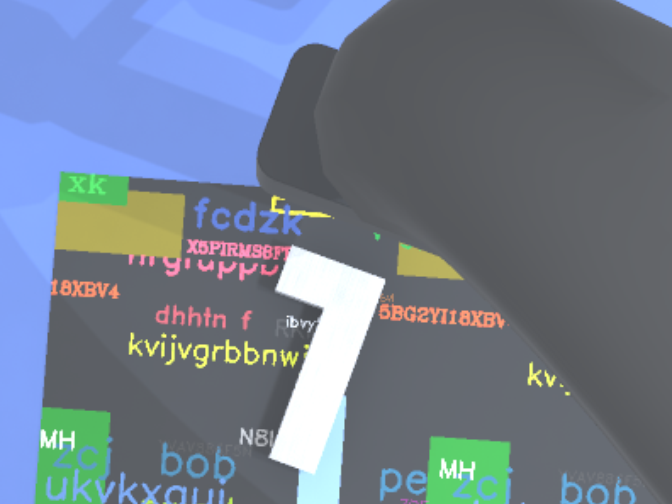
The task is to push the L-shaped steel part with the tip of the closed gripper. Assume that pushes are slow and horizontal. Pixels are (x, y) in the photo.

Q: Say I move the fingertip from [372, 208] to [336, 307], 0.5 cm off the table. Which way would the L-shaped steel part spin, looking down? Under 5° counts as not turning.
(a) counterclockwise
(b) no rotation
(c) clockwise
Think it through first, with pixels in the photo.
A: In the photo, it goes mostly down.
The center of mass is at [322, 350].
The push's line passes through the center of mass.
Pushing down, through the center of mass, slides it with almost no turn.
Answer: b
